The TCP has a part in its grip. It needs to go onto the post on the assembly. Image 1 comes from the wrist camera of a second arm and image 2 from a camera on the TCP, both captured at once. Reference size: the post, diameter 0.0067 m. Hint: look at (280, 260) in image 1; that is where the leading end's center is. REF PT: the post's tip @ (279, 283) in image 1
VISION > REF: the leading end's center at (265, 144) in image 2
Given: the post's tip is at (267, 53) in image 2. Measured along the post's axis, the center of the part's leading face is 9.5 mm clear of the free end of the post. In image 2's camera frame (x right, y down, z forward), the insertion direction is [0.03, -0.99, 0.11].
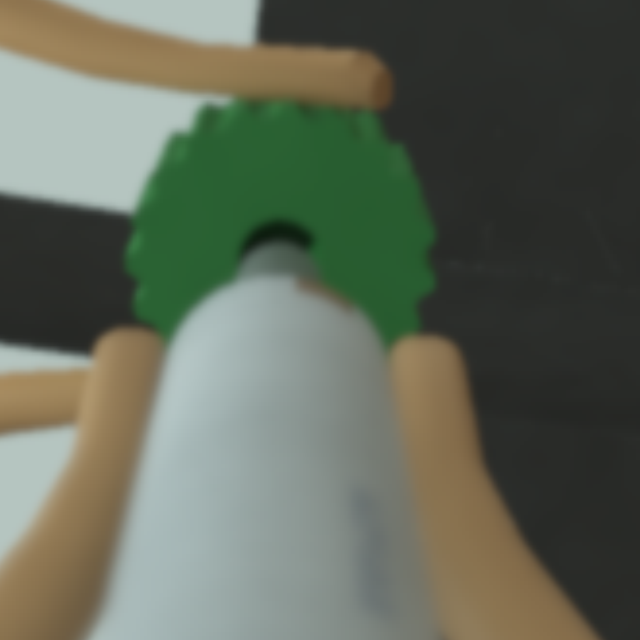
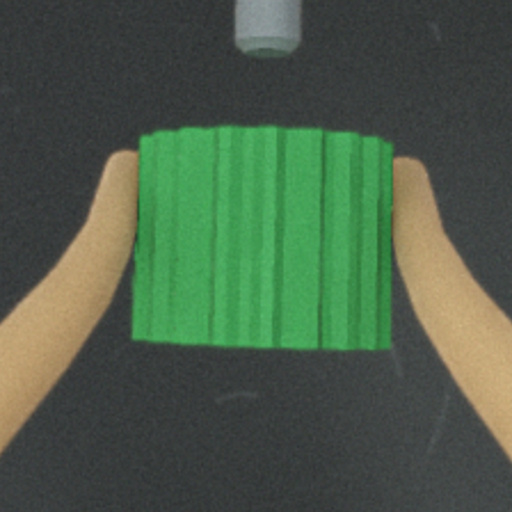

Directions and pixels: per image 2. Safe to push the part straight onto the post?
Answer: Yes. It's lined up and straight, so slide it straight on.
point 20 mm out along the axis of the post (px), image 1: (280, 238)
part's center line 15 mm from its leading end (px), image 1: (280, 229)
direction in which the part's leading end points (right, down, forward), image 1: [-0.08, 0.22, -0.97]
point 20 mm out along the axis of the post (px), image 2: (262, 247)
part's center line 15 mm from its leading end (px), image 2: (261, 291)
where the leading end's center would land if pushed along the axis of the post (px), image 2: (267, 53)
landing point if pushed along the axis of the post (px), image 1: (279, 283)
